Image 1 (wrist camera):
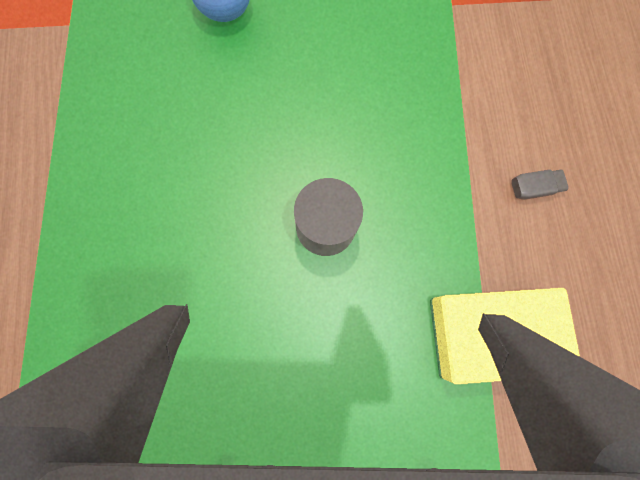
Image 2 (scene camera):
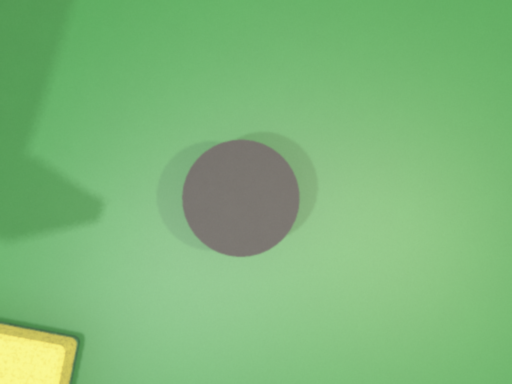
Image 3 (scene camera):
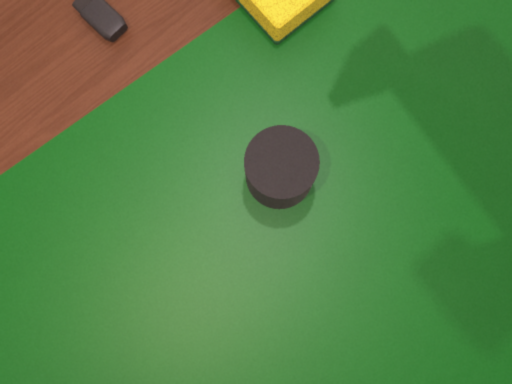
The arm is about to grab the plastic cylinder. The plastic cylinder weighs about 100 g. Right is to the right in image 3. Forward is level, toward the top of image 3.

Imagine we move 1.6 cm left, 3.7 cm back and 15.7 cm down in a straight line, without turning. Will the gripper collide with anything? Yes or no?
No
